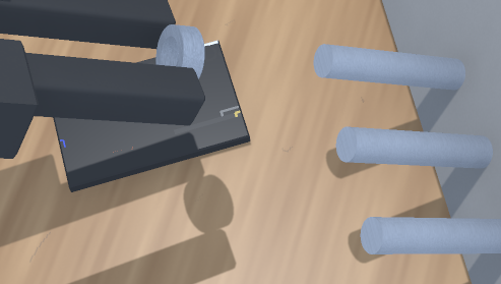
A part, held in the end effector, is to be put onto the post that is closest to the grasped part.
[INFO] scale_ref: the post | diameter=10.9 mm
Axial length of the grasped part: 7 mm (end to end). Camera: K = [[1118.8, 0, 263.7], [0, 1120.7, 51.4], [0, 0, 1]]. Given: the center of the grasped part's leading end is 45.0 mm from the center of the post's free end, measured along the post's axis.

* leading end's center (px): (190, 56)
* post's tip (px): (323, 60)
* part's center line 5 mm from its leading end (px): (176, 55)
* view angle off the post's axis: 55.7°
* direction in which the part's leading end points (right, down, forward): [0.86, 0.08, 0.51]
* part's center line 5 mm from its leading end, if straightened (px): (176, 55)
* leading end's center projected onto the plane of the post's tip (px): (313, 68)
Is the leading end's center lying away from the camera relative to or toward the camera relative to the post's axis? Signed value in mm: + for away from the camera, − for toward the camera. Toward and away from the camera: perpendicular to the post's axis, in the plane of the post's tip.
+5.1
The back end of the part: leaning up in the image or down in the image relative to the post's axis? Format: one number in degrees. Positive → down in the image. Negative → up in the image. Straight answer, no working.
+0.7
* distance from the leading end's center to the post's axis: 5.9 mm
